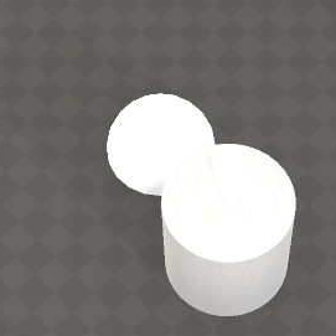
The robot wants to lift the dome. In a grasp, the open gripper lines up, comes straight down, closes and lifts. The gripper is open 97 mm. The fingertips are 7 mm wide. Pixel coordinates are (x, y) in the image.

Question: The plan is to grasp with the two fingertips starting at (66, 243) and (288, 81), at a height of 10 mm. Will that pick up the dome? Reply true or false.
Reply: false
